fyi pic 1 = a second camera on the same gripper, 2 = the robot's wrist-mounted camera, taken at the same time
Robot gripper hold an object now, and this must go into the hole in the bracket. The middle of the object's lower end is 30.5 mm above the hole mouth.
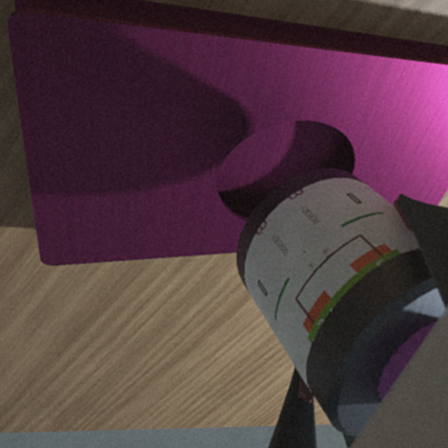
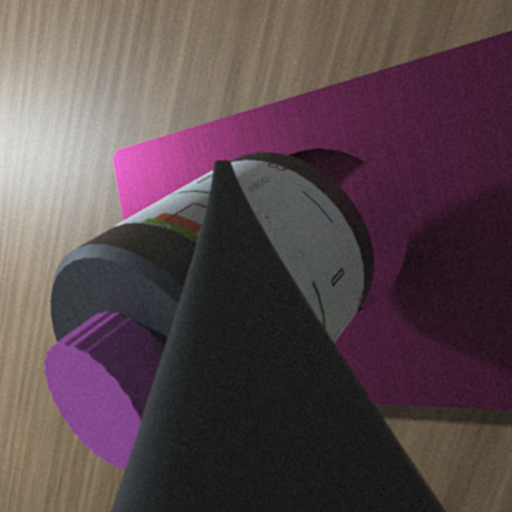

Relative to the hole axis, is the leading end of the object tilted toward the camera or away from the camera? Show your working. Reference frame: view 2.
Leading end at [282, 241]
50 mm back along its center line: [178, 332]
If it were straight, that would be at [186, 270]
The difference has a component of 32.4 px away from the camera
At about 3.46 px/mm, that's 32.4 / 3.46 = 9.4 mm
Its tail end leans asin(9.4 / 50) = 11° that way, so its leading end points toward the camera
=> toward

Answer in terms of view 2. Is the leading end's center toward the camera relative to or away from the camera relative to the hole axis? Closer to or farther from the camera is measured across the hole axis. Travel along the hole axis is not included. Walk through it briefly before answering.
View 2: leading end at [282, 241], hole at [317, 233]
View 1: leading end at [306, 235], hole at [288, 177]
Let g be the gap along the axis, d the offset away from view 2's camera, and s the offset downward in view 2
s ≈ -0.9 mm
In view 2 it looks 10.7 mm out along the axis: 0.38 g + 0.92 d + 0.01 s = 10.7
In view 1 it looks 22.8 mm out along the axis: 0.74 g + 0.23 d - 0.64 s = 22.8
Solving: g = 30.3 mm, d = -0.9 mm
=> toward

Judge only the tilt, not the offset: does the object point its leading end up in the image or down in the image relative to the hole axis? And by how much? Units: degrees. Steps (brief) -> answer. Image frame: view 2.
Leading end at [282, 241]
50 mm back along its center line: [178, 332]
If it were straight, that would be at [186, 270]
The difference has a component of 58.5 px down in the image
At about 4.46 px/mm, that's 58.5 / 4.46 = 13.1 mm
Its tail end leans asin(13.1 / 50) = 15° that way, so its leading end points up in the image
=> 15° up

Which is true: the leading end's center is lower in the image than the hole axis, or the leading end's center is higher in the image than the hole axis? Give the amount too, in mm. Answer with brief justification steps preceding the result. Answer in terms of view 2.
Leading end at [282, 241], hole at [317, 233]
Gap along the axis ≈ 30.5 mm
Pushed straight in, it lands at [319, 230]
Its miss has a component of 2.6 px up in the image
Scale that way ≈ 2.89 px/mm
Offset = 2.6 / 2.89 = 0.9 mm
=> 0.9 mm higher
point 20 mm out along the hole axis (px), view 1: [301, 212]
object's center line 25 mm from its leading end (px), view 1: [342, 274]
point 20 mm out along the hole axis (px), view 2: [294, 240]
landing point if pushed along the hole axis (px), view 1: [286, 179]
